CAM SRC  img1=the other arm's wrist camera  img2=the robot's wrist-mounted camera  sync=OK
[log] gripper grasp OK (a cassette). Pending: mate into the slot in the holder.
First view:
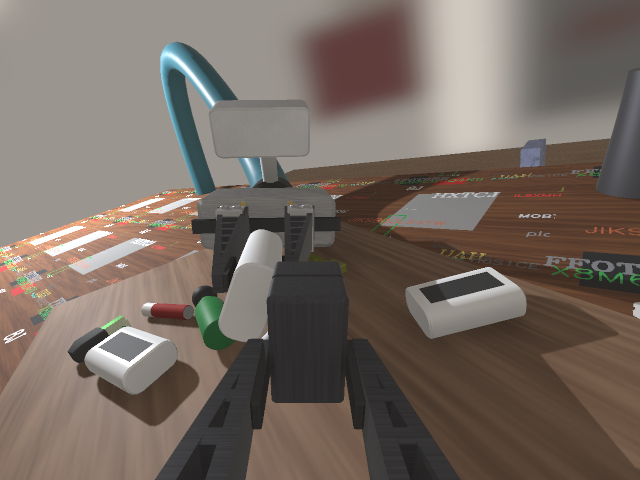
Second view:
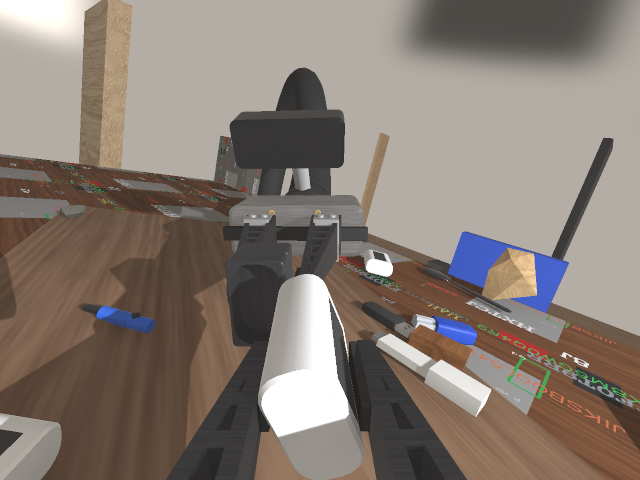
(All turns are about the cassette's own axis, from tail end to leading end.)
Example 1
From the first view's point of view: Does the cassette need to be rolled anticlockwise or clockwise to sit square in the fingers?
anticlockwise
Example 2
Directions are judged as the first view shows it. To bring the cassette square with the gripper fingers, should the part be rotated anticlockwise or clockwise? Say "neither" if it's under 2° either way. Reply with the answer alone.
anticlockwise
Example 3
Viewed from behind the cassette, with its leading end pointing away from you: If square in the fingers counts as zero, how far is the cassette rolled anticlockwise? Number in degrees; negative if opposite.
+20.4
